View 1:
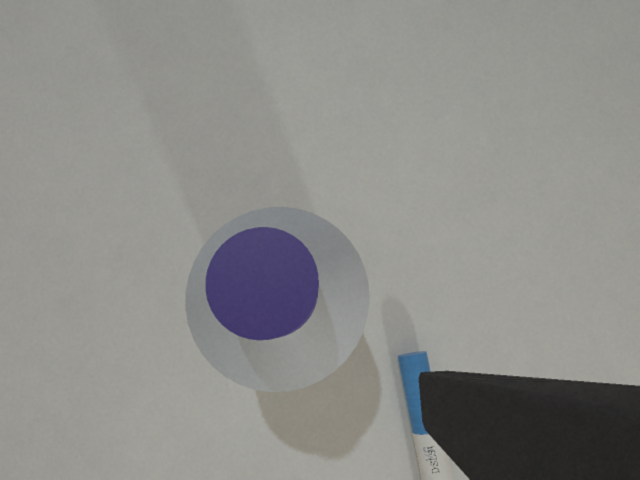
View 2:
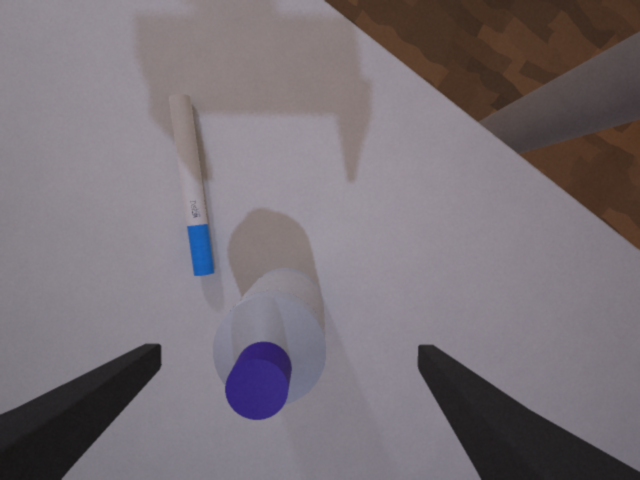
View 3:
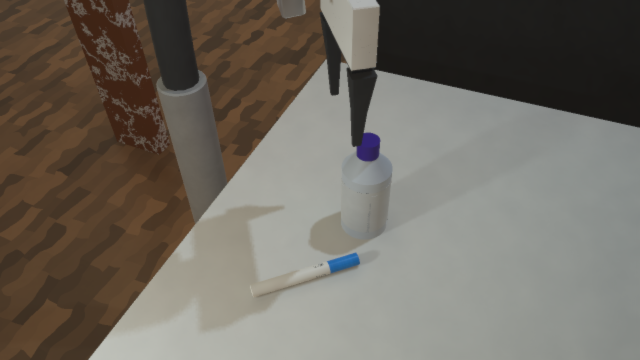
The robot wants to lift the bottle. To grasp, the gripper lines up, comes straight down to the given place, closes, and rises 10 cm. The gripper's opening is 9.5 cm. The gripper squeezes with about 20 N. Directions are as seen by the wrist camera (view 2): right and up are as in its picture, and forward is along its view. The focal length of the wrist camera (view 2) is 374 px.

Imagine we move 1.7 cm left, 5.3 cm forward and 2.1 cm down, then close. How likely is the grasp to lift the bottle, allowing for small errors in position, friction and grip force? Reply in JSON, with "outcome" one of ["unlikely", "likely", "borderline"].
{"outcome": "likely"}

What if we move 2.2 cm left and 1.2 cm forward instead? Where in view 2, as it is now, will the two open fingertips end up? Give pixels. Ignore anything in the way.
(118, 346) and (354, 347)

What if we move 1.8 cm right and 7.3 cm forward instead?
(248, 315) and (416, 316)

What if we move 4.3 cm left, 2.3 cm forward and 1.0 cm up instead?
(83, 315) and (304, 316)

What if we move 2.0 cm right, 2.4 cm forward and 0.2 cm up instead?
(231, 334) and (449, 335)

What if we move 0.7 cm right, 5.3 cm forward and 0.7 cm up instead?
(219, 310) and (404, 311)

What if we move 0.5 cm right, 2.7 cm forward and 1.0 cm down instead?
(197, 358) and (411, 359)

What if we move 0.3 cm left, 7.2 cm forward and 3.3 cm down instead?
(211, 374) and (379, 375)
